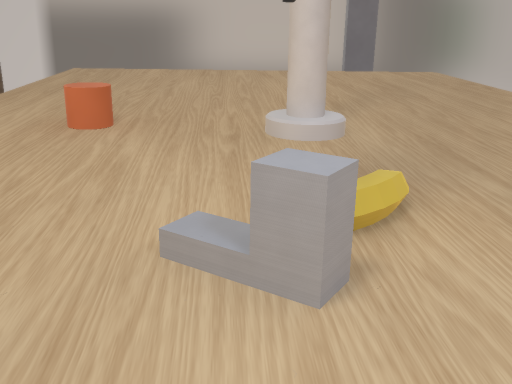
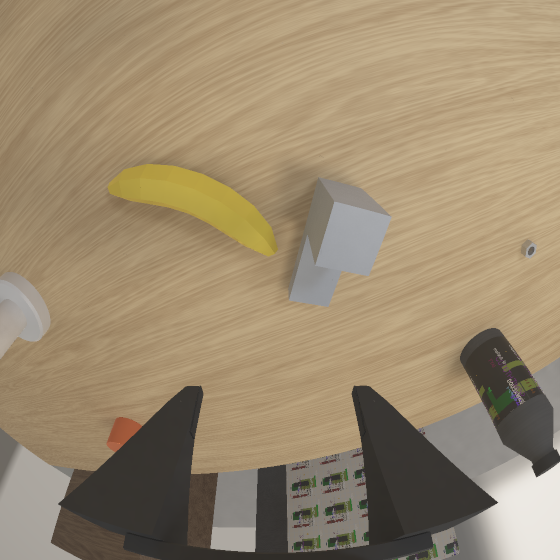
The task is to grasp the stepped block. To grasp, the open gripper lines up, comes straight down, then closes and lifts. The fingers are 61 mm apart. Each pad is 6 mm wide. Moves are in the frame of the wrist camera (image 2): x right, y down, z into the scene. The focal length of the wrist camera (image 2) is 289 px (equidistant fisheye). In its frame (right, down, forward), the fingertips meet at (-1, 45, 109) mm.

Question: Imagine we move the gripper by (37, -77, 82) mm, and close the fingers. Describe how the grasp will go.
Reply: It's held firmly, and lifts cleanly.

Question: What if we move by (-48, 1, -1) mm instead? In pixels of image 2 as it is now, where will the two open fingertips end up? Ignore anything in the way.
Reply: (104, 382) and (235, 394)

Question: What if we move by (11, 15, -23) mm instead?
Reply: (219, 453) and (391, 446)

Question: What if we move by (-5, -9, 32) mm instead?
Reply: (208, 349) and (328, 349)

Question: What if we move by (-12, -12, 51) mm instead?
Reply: (204, 336) and (311, 337)
